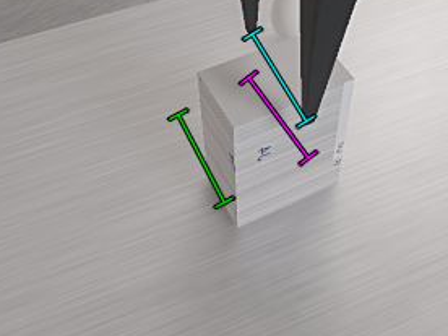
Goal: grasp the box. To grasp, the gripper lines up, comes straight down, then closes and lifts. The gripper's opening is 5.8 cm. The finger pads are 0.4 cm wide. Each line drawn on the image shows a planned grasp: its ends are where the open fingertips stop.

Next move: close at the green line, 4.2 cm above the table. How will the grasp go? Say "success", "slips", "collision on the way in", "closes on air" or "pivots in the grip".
closes on air
